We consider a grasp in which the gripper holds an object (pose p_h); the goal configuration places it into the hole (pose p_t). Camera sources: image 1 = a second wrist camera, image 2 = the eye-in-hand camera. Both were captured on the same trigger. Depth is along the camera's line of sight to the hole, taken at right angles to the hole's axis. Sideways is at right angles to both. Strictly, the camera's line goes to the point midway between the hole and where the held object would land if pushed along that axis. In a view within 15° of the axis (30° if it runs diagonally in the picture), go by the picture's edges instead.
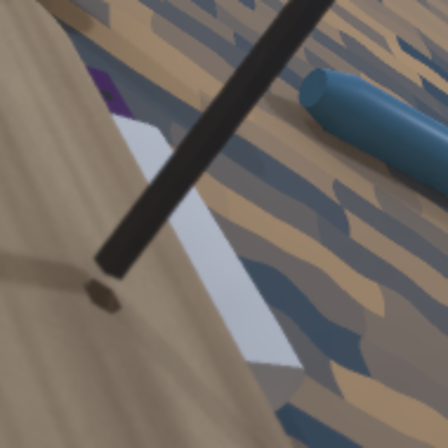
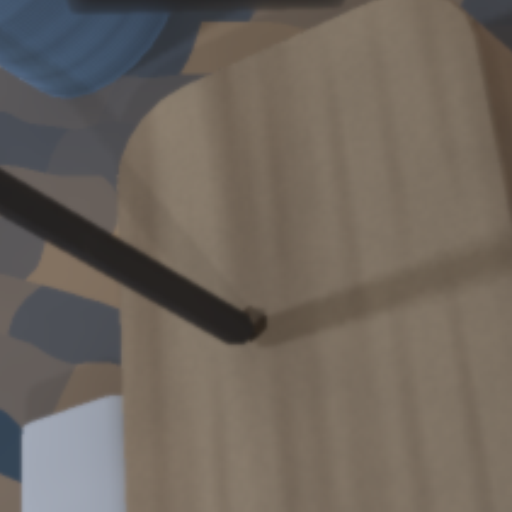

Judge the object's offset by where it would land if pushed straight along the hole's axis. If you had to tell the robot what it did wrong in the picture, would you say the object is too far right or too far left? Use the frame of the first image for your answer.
I'd say it's too far left.
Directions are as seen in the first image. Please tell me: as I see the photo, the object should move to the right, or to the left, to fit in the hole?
To the right
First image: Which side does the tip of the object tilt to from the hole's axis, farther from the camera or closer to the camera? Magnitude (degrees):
Closer, 1°
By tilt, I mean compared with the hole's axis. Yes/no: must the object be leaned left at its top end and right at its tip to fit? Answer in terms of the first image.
no
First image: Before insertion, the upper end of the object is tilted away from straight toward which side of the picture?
Left
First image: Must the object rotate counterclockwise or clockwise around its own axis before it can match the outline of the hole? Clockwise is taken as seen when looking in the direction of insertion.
Clockwise
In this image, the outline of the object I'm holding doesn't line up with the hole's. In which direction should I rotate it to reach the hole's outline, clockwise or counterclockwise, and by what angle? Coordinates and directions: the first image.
Clockwise, 14°.
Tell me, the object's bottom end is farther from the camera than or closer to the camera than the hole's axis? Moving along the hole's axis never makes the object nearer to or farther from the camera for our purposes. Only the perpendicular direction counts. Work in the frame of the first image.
Farther
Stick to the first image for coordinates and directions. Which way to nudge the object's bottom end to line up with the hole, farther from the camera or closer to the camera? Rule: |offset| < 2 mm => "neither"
neither
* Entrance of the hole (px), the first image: (102, 296)
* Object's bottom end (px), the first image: (108, 266)
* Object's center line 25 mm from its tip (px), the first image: (271, 53)
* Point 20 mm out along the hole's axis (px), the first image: (239, 132)
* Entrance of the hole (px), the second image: (250, 323)
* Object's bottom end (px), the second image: (240, 330)
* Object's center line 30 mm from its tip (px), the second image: (52, 222)
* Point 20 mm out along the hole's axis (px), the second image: (128, 246)
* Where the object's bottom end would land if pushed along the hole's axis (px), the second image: (251, 337)
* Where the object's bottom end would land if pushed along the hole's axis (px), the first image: (95, 282)
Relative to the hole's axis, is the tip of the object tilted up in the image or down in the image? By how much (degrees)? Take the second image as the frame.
Up, 1°
